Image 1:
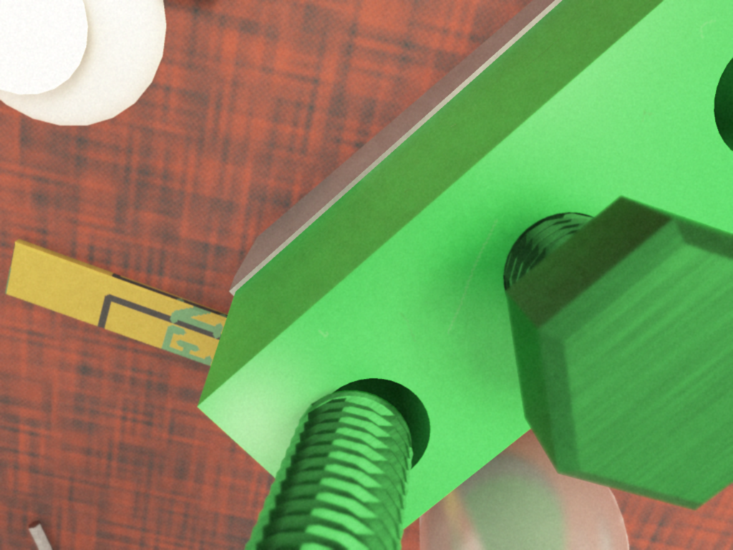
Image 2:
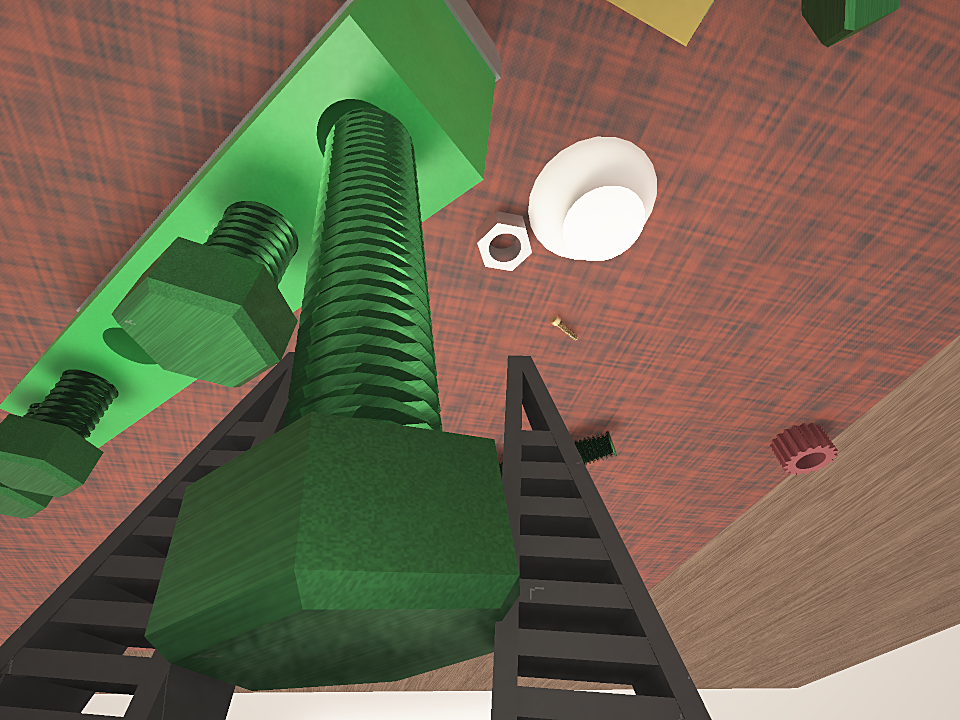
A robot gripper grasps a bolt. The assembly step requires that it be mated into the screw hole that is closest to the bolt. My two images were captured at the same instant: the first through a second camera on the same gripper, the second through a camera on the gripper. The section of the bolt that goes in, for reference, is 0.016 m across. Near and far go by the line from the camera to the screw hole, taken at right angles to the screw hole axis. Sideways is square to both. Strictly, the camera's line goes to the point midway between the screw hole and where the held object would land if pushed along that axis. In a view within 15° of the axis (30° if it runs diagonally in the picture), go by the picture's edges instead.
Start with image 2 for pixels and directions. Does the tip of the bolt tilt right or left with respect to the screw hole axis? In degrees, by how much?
9 degrees left

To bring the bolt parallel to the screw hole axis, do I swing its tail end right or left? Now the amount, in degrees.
9 degrees left

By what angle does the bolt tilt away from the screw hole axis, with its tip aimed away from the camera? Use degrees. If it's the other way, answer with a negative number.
7
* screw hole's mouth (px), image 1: [371, 432]
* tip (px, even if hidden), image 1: [355, 439]
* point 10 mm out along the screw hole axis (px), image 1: [378, 472]
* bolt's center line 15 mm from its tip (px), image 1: [336, 508]
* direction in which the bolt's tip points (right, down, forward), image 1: [0.13, -0.32, 0.94]
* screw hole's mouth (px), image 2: [360, 145]
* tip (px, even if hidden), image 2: [371, 150]
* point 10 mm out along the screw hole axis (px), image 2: [348, 172]
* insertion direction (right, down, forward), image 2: [0.07, -0.77, 0.64]
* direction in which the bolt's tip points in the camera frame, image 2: [-0.13, -0.75, 0.65]
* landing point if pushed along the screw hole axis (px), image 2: [373, 145]
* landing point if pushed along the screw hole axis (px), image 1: [354, 433]

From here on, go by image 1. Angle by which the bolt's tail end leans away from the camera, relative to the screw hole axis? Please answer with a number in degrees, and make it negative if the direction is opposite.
1

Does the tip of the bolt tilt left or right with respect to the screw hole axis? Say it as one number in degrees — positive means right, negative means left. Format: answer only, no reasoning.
12
